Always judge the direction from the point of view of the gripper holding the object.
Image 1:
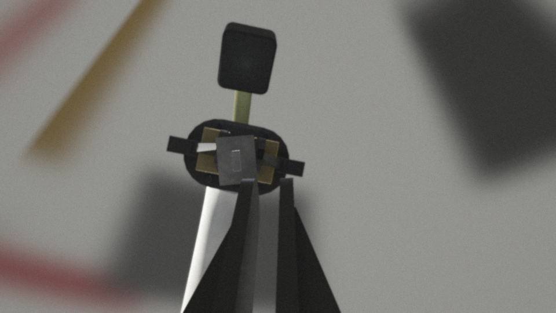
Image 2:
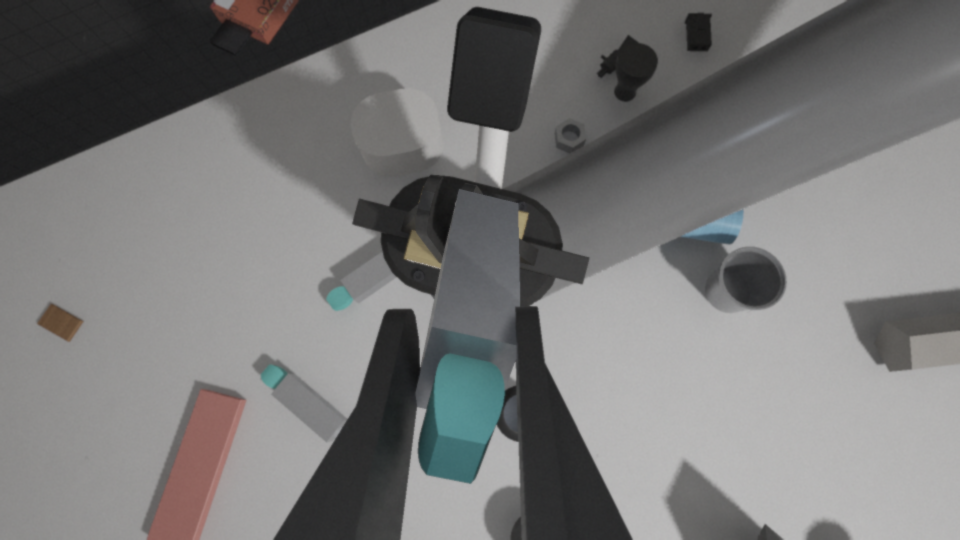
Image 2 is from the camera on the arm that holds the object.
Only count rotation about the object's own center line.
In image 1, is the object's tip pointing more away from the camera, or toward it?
Toward
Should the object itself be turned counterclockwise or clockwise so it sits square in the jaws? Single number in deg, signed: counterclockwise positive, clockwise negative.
16
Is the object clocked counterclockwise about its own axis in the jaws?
No
